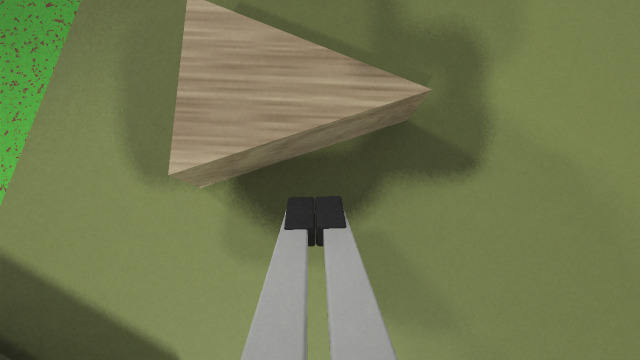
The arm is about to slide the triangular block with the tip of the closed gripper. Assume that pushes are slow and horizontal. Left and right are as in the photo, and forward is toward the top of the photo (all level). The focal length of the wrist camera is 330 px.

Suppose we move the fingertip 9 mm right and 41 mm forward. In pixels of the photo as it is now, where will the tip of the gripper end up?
(339, 97)

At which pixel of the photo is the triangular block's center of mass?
(269, 101)

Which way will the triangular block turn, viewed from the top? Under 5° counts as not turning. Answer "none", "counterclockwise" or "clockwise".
counterclockwise
